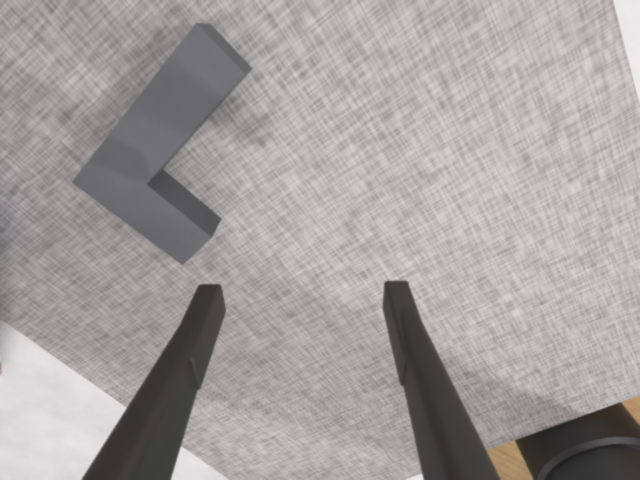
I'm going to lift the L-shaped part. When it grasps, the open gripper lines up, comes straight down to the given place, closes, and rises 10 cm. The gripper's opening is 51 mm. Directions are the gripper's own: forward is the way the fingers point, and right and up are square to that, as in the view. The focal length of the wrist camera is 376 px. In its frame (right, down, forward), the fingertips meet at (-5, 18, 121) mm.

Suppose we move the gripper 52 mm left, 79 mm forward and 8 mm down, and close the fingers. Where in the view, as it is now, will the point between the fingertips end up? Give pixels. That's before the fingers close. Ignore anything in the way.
(209, 217)

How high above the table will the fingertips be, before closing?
4 mm

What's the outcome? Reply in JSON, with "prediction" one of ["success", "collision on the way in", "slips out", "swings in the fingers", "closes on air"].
{"prediction": "collision on the way in"}

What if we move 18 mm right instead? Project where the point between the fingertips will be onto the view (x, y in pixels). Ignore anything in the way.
(360, 295)

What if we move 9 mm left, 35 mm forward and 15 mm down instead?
(286, 274)

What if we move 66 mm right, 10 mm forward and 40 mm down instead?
(476, 360)

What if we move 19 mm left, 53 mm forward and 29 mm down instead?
(270, 277)
